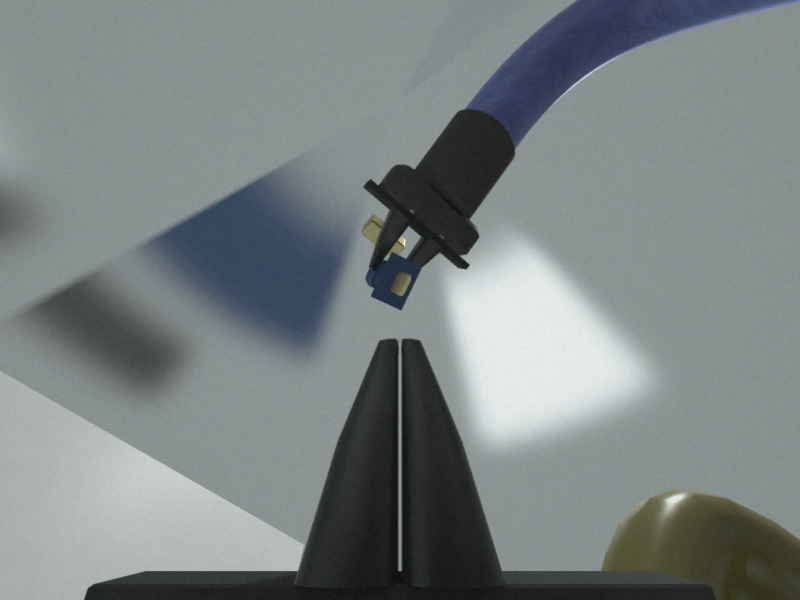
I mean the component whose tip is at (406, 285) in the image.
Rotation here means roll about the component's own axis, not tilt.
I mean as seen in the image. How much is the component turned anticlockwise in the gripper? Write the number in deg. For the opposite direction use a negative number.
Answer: 11
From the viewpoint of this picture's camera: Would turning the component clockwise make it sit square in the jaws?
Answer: yes
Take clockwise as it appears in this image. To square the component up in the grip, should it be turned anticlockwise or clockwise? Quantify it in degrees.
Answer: clockwise, 11°
